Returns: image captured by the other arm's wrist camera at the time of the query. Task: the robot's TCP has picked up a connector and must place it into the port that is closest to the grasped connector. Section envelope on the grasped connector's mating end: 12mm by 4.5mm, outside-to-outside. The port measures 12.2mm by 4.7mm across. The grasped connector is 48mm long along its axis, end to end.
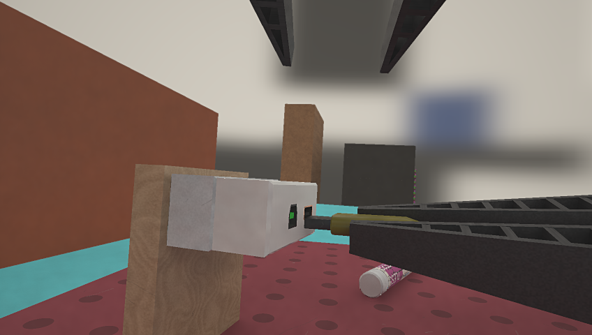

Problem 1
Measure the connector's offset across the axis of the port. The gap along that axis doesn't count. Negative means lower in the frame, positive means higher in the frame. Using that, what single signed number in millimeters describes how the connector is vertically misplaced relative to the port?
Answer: -4.2 mm
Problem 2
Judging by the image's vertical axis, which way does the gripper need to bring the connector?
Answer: Up
